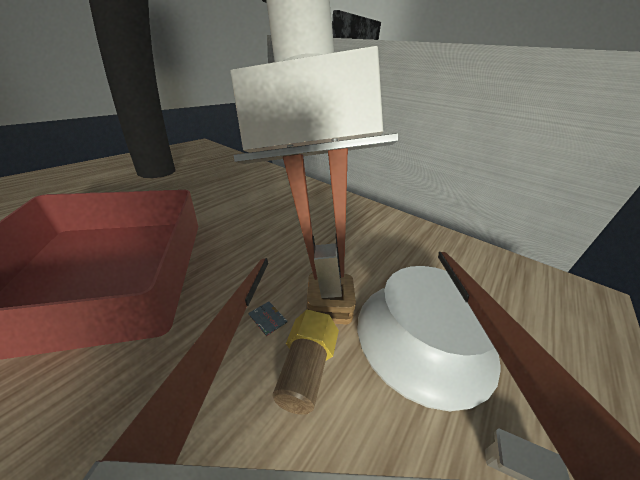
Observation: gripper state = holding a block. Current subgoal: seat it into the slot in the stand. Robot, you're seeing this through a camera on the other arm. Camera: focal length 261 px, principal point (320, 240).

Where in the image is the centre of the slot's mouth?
(332, 291)

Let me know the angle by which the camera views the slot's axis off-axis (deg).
44

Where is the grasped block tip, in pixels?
(331, 290)

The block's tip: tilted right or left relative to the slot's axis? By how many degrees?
11° right

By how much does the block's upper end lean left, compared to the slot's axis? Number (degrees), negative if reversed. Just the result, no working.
+11

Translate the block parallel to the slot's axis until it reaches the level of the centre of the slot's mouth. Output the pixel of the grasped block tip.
(331, 292)

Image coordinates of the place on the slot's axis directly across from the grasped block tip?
(333, 289)

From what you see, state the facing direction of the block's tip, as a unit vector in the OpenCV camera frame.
[0.13, 0.80, 0.58]

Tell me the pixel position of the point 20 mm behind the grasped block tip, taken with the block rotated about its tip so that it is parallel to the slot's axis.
(333, 275)

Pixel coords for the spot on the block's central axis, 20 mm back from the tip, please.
(329, 275)

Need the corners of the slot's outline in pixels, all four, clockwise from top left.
(322, 283), (342, 284), (343, 299), (322, 298)
